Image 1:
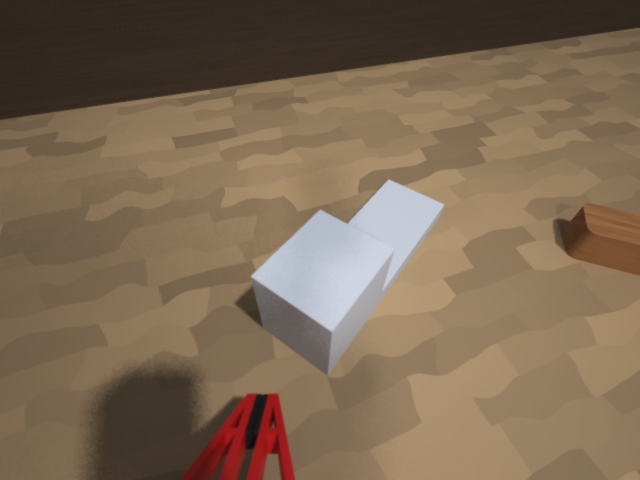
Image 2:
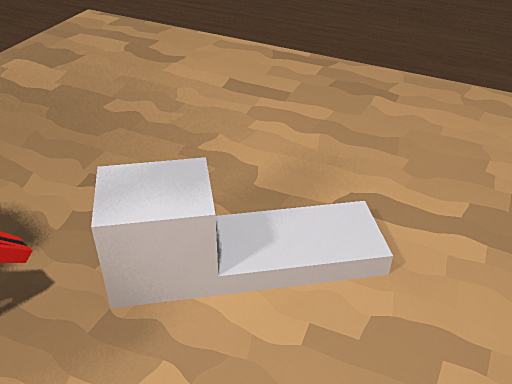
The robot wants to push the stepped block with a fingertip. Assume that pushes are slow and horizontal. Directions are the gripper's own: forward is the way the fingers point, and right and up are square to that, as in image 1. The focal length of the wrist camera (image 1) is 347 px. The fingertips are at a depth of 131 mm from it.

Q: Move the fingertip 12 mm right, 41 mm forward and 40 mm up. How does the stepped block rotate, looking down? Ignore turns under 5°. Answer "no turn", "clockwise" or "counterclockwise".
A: clockwise

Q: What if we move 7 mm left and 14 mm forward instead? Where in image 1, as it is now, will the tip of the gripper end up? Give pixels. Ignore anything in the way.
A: [249, 383]

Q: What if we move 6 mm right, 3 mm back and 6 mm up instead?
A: [277, 390]
